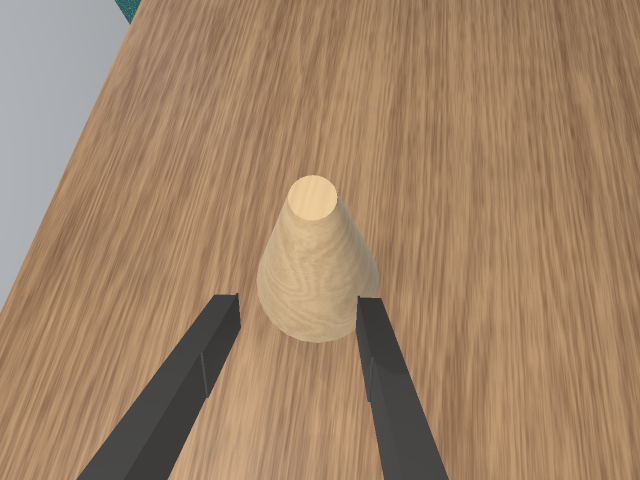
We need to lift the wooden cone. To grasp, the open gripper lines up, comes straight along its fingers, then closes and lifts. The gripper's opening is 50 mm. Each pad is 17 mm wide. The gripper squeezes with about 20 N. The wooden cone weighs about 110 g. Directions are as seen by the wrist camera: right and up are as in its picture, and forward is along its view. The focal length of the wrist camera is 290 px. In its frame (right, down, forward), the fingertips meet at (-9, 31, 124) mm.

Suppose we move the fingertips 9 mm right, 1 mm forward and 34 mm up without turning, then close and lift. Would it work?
Yes

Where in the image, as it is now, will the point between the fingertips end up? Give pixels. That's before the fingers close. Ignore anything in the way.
(318, 233)

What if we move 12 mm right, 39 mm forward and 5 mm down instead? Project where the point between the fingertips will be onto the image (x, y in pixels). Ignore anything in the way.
(325, 302)

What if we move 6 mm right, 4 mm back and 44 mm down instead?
(311, 420)
